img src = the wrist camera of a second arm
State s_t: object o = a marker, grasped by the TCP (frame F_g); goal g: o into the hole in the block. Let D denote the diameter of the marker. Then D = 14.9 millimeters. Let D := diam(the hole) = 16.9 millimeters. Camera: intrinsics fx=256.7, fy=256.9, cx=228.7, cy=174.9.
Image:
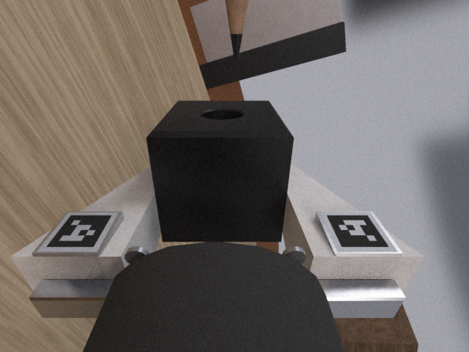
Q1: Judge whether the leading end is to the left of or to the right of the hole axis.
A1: right
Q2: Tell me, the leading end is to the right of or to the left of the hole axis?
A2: right
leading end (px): (236, 59)
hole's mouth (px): (222, 113)
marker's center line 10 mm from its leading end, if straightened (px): (236, 28)
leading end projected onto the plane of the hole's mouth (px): (235, 113)
